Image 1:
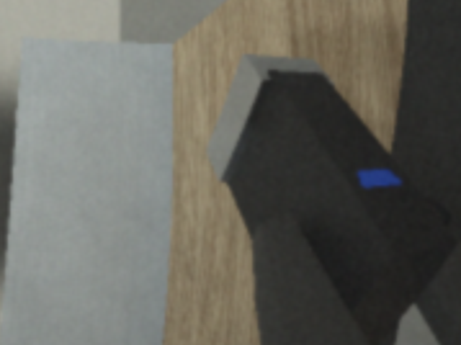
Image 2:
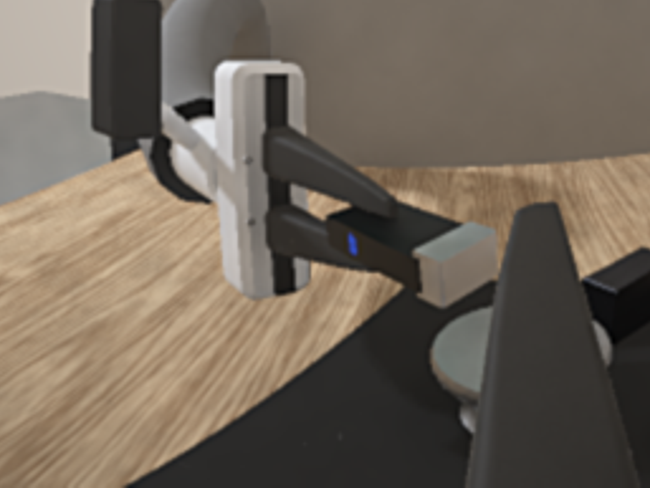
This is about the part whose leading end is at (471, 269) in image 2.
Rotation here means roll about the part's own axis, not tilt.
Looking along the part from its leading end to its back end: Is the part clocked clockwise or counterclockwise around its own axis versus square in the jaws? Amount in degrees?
counterclockwise, 8°
